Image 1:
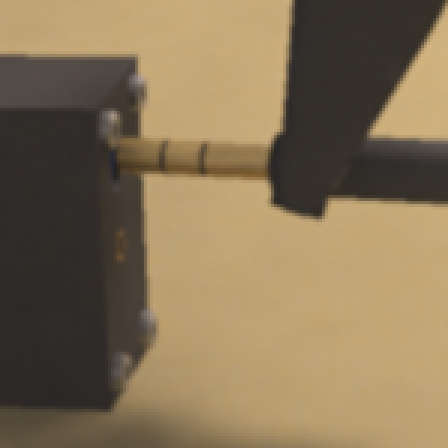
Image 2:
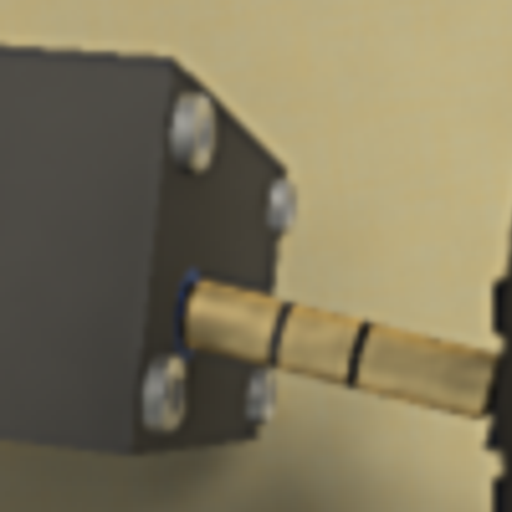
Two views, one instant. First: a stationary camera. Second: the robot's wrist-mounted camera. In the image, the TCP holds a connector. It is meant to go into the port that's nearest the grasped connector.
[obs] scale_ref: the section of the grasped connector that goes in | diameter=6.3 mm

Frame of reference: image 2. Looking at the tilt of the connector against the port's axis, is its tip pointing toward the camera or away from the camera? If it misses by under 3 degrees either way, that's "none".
none

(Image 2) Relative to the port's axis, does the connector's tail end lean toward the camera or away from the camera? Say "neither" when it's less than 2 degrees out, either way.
neither

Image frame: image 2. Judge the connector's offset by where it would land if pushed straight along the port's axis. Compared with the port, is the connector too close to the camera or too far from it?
Too close

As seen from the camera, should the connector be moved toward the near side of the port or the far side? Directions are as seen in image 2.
far

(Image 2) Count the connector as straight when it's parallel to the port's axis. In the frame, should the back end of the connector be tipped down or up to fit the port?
up
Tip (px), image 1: (118, 155)
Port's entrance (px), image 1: (116, 167)
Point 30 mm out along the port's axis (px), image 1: (280, 171)
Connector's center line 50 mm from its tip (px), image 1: (386, 169)
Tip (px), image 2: (187, 311)
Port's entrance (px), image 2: (188, 316)
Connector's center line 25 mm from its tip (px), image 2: (445, 376)
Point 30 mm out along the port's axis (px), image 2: (503, 348)
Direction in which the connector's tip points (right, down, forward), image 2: [-0.95, -0.25, 0.19]
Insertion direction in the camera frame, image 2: [-0.98, -0.12, 0.19]
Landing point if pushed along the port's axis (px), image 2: (183, 311)
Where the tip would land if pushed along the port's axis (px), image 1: (116, 154)
